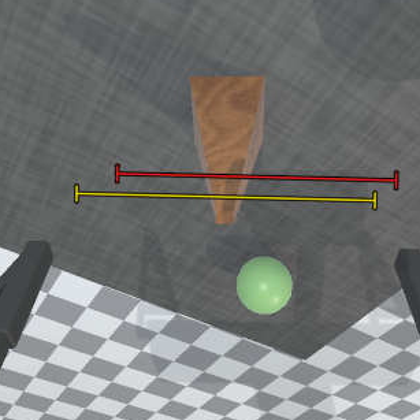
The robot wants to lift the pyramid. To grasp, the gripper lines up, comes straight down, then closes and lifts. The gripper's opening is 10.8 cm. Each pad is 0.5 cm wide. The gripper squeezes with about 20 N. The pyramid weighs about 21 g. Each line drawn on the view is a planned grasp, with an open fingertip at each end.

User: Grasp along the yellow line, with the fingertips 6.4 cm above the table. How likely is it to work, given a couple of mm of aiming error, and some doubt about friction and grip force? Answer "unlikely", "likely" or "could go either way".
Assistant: likely
